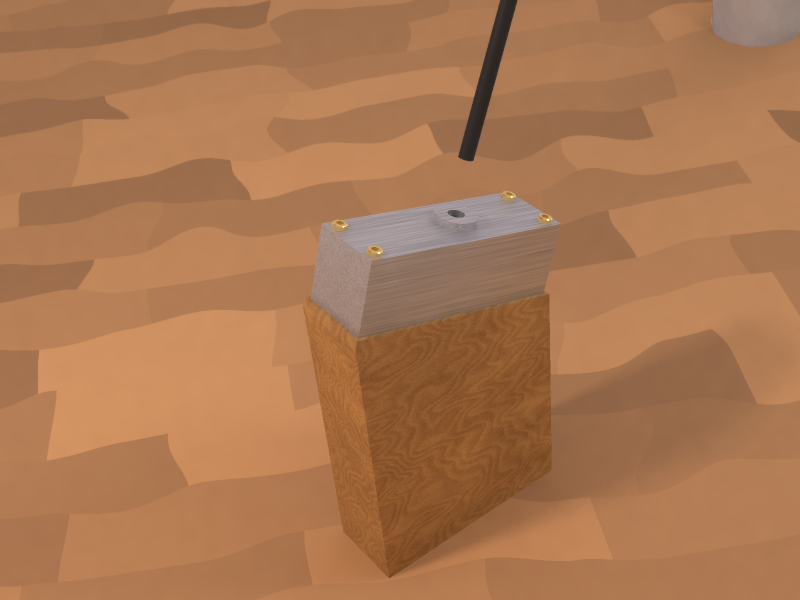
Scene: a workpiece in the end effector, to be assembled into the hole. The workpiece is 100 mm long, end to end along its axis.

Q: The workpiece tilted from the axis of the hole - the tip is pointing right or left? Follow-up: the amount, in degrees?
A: left, 4°

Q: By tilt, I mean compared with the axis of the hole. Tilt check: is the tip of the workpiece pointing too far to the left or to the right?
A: left

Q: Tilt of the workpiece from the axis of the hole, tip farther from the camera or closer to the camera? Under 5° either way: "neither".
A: neither

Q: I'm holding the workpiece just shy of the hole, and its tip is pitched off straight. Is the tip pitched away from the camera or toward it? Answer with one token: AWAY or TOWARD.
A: TOWARD
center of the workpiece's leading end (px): (465, 158)
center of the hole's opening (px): (456, 213)
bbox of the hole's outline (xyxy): [447, 209, 465, 217]
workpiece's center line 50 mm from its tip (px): (496, 46)
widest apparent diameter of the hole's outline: 18 px
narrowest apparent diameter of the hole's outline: 7 px
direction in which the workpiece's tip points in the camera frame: [-0.23, 0.88, 0.41]

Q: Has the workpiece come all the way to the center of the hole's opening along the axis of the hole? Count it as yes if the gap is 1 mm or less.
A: no
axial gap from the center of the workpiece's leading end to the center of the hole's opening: 26.9 mm
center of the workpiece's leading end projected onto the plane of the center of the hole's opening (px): (454, 213)
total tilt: 5°
